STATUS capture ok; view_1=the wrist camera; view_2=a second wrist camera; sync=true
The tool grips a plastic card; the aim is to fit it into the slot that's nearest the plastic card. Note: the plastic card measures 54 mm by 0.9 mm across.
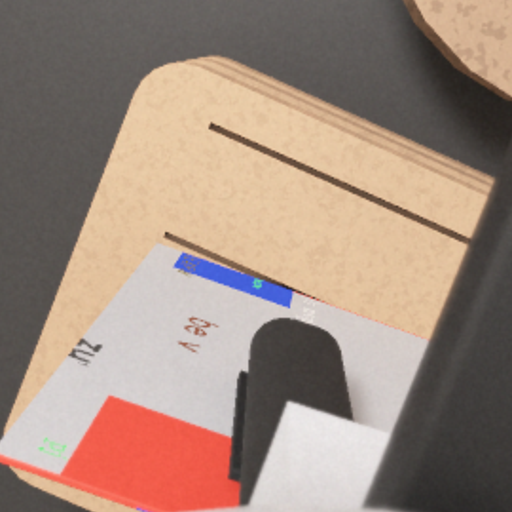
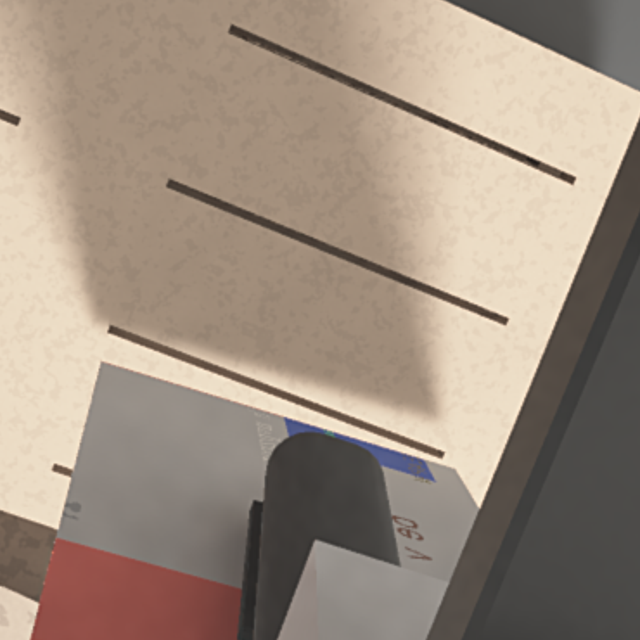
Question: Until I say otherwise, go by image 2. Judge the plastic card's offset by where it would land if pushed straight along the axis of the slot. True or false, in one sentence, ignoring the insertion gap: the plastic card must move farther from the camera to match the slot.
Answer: False, it must not move farther from the camera.
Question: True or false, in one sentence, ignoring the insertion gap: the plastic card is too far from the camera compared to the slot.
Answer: True, it is too far from the camera.
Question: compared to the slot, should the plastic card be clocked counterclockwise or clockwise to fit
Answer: clockwise
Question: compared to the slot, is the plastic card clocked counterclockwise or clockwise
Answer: counterclockwise
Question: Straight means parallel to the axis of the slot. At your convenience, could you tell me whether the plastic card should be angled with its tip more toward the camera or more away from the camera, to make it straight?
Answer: Toward
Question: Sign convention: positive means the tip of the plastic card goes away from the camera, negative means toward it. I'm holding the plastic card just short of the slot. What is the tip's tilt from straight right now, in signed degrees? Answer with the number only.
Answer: 2
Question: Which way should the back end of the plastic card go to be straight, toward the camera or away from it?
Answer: Away from the camera, by 2°.
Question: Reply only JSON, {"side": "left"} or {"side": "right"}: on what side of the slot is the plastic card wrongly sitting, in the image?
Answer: {"side": "left"}
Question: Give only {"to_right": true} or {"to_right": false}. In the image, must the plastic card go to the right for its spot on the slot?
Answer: {"to_right": true}
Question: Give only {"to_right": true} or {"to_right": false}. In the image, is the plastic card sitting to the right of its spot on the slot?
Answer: {"to_right": false}
